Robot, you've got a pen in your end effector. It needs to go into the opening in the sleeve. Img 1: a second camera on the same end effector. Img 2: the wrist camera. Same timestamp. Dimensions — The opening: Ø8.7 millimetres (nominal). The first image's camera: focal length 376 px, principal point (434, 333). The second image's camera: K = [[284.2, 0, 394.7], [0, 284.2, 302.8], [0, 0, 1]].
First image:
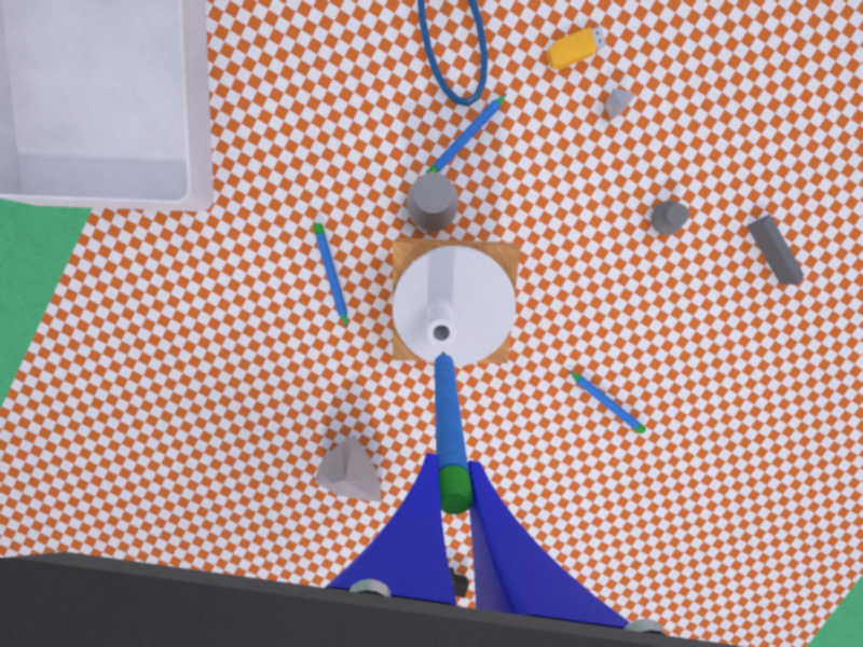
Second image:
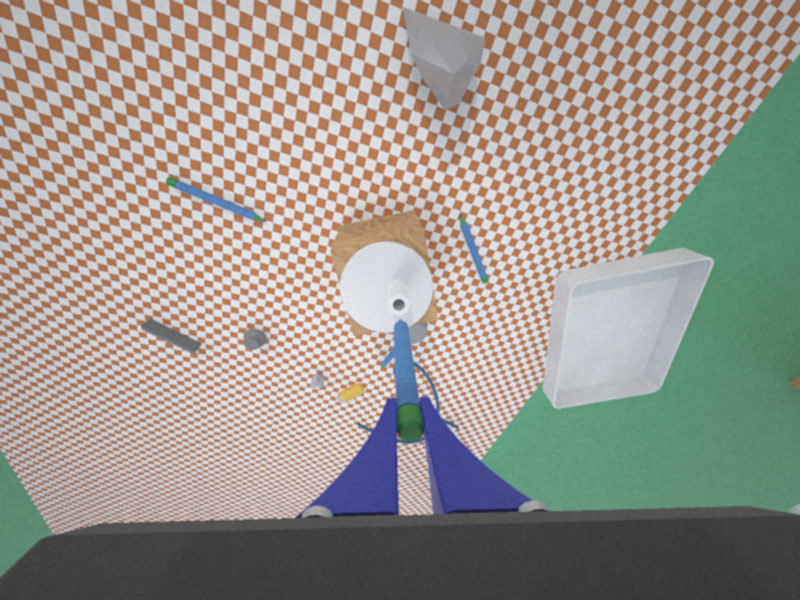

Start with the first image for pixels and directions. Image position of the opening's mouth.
(441, 333)

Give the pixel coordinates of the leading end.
(443, 352)

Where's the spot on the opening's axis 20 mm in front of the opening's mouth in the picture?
(442, 347)

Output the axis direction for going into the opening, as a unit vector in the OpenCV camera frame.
[-0.01, -0.33, 0.94]

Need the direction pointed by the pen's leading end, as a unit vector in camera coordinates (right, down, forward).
[-0.01, -0.33, 0.94]

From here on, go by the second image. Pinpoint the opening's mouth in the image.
(398, 305)

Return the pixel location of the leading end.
(400, 319)

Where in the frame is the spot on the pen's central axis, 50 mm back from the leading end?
(404, 363)

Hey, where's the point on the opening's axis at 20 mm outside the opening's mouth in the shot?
(399, 315)

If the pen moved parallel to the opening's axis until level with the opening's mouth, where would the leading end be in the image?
(398, 304)

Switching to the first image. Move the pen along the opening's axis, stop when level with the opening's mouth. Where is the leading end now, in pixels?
(441, 333)

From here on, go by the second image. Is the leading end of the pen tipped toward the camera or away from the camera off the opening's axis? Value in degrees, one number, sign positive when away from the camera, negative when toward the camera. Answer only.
0

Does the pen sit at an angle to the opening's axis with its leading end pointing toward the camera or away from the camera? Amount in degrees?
0°

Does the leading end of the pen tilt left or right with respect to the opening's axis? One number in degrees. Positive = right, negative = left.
0

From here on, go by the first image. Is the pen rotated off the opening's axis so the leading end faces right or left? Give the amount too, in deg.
0°
